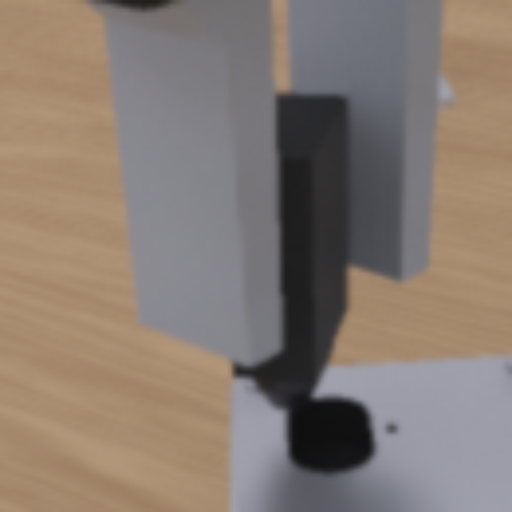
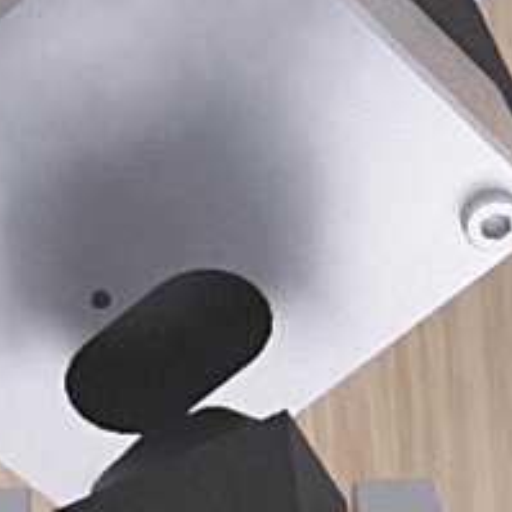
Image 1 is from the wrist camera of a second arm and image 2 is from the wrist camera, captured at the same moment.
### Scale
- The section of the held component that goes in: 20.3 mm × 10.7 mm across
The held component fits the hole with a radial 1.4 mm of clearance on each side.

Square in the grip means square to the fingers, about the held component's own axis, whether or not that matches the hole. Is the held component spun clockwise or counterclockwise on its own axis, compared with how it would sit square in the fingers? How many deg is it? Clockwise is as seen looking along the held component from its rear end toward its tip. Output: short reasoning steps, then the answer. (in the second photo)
Across its tip, its midline runs from (136,464) to (242,417)
Square in the fingers, that would run from (128,442) to (248,440)
So it's rolled about 28° counterclockwise
=> 28 deg counterclockwise
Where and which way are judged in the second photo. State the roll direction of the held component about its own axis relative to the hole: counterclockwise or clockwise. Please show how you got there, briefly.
Across its tip, its midline runs from (136,464) to (242,417)
Matched to the hole, that would run from (145,474) to (233,408)
So it's rolled about 15° clockwise
=> Clockwise
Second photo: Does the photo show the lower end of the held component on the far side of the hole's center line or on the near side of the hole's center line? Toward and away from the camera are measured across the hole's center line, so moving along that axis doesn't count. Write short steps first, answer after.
The second photo: tip at (188,441), hole at (168,353)
The first photo: tip at (293,392), hole at (329,433)
Let g be the gap along the axis, d the offset away from the second photo's camera, and s the offset to the right in the second photo
s ≈ 1.3 mm
In the second photo it looks 8.3 mm out along the axis: 0.64 g + 0.77 d = 8.3
In the first photo it looks -5.3 mm across the axis (right is positive): -0.8 d - 0.6 s = -5.3
Solving: g = 6.2 mm, d = 5.6 mm
=> Far side
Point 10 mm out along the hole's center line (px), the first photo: (327,377)
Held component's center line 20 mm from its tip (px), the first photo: (291,274)
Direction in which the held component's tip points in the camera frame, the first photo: [0.04, 0.85, 0.53]
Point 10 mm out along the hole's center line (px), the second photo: (174,424)
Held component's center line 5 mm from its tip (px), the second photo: (190,478)
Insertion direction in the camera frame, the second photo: [-0.06, -0.41, 0.91]
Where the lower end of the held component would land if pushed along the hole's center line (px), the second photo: (184,397)
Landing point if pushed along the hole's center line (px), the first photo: (295,426)
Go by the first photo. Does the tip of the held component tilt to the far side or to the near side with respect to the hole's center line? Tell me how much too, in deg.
1 deg to the near side
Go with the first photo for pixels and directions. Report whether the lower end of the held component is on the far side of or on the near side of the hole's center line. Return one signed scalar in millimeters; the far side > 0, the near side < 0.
+2.5
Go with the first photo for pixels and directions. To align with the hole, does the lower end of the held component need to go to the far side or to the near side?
Near side
